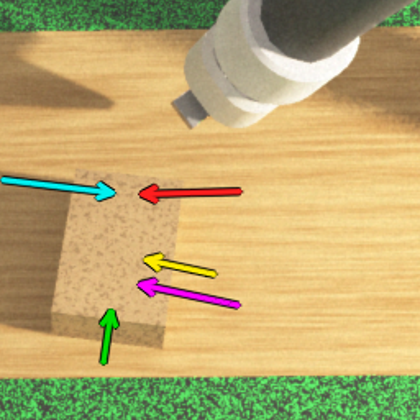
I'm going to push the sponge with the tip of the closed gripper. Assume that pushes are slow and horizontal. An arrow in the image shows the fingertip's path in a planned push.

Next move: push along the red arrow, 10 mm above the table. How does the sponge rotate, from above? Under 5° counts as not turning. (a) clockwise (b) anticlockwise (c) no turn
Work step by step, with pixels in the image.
The push goes from (239, 191) to (142, 194).
In the image, it goes mostly left.
The center of mass is at (118, 257).
The push's line passes above the center of mass.
Pushing left, above the center of mass, turns it counterclockwise.
Answer: b
